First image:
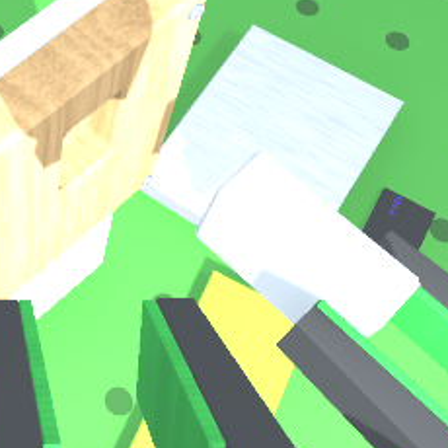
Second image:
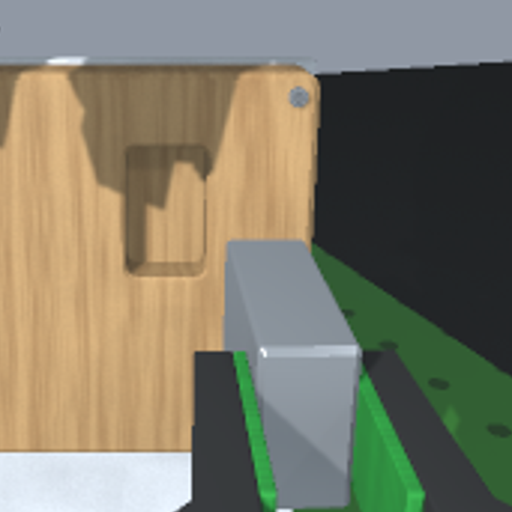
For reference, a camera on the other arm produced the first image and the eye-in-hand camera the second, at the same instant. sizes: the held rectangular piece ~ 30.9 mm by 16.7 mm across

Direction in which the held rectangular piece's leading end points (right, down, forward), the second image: [-0.04, -0.28, 0.96]
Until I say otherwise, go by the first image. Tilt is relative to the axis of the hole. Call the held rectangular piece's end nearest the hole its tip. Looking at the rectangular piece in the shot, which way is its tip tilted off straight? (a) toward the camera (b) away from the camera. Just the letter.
a
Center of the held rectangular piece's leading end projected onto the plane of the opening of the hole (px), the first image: (141, 118)
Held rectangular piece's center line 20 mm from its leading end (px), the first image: (287, 246)
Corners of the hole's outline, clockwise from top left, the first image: (66, 135), (125, 88), (112, 152), (60, 195)
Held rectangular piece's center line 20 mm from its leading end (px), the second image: (278, 351)
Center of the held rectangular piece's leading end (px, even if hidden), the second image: (262, 303)
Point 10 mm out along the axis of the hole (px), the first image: (118, 170)
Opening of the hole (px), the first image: (91, 144)
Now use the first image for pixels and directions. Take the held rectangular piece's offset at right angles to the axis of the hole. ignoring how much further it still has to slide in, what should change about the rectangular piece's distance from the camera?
make it closer
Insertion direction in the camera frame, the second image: [-0.01, -0.26, 0.97]
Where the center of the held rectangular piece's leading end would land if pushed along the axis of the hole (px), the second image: (246, 251)
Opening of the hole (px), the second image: (166, 214)
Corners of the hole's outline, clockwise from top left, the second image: (125, 147), (208, 147), (205, 277), (126, 278)
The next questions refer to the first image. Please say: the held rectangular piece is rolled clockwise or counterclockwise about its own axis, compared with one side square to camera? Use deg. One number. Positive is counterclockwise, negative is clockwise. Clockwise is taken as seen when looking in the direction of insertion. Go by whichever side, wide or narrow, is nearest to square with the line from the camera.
-27
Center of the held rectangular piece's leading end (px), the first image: (224, 192)
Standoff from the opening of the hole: 29.6 mm
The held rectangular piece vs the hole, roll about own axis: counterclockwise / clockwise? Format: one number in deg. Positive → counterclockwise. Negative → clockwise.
0
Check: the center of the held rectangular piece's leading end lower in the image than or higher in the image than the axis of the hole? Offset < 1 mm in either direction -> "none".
Higher
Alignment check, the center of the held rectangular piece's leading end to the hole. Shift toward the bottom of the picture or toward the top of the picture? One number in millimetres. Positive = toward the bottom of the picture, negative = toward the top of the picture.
+14.2
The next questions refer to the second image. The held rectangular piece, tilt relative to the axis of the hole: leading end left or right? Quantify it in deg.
1 degree left
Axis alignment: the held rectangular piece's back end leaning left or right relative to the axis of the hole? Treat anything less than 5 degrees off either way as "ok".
ok
